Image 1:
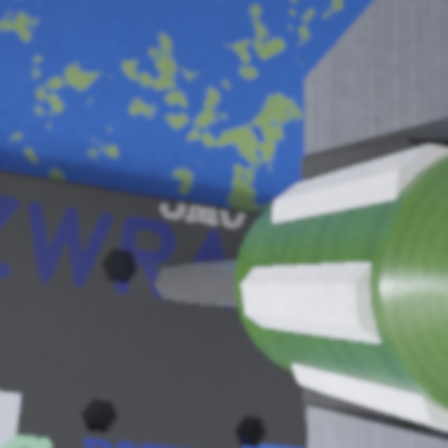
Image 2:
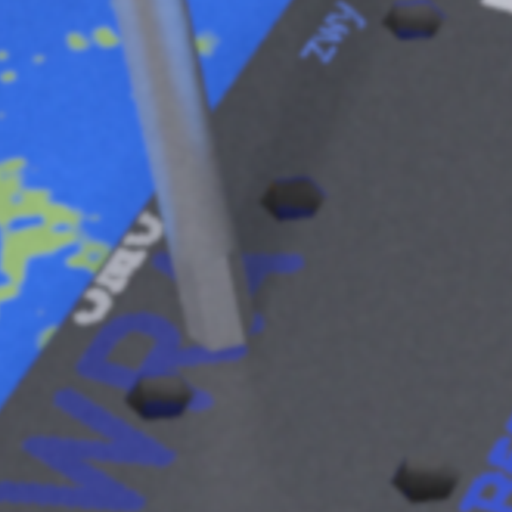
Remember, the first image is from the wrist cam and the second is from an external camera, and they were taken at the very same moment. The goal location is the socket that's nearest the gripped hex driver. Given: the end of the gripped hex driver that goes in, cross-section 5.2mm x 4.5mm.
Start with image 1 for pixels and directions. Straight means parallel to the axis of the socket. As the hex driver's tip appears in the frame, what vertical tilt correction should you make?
Tip tilted up

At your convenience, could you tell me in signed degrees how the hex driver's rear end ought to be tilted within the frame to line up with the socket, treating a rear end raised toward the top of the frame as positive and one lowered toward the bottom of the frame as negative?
-4°

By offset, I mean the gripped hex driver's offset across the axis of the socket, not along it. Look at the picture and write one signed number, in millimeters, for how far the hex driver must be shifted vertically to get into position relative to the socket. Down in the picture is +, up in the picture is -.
-2.7 mm

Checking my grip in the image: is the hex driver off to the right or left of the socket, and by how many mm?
Right, 7.3 mm

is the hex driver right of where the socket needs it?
yes

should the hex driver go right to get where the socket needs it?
no

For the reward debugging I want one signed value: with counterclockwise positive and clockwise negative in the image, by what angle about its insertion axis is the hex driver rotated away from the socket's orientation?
8°

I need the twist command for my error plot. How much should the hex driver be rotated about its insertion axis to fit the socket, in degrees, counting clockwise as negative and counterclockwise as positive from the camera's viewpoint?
-8°
